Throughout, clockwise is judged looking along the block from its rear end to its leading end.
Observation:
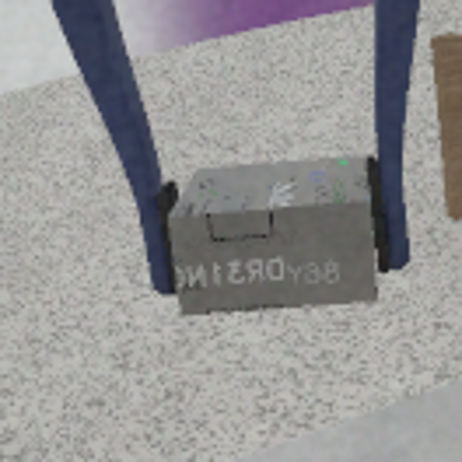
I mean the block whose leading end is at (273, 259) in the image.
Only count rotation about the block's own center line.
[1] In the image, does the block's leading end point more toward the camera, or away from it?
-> Toward

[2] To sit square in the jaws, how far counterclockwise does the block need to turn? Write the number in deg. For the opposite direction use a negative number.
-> -2
